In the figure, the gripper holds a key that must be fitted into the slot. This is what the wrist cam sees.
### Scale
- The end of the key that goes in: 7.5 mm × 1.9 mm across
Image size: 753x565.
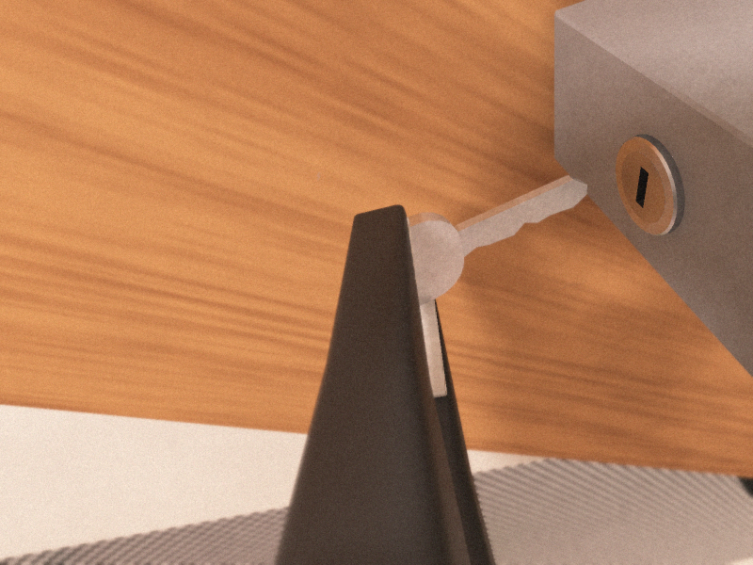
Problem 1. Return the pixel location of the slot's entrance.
(642, 187)
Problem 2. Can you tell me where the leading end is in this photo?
(583, 187)
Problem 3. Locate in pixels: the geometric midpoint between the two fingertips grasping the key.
(399, 260)
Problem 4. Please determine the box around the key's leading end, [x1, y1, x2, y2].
[580, 180, 587, 194]
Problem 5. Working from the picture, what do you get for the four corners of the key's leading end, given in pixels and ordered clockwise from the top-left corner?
(581, 180), (587, 184), (586, 194), (580, 189)
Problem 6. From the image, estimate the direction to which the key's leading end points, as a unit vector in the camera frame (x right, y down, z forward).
[0.91, -0.41, 0.08]
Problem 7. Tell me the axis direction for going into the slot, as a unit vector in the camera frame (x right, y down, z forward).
[0.95, -0.32, -0.03]
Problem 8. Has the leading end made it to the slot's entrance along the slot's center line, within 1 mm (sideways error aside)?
no
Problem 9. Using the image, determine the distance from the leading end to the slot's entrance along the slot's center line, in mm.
7
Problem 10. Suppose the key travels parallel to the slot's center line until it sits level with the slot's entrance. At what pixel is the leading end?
(621, 174)
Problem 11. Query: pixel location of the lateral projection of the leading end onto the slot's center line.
(602, 201)
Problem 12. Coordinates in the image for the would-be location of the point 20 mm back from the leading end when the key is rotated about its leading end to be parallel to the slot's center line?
(485, 220)
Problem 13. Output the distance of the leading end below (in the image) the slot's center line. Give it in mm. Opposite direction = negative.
-4
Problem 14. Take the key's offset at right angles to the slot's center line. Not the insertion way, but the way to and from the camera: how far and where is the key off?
6 mm too far from the camera
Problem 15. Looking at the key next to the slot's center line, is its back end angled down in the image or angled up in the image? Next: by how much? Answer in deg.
6 deg down
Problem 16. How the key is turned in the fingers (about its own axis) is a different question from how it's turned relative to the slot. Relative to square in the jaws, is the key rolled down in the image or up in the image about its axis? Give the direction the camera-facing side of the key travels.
up
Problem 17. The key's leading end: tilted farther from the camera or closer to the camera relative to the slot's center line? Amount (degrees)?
7 deg farther
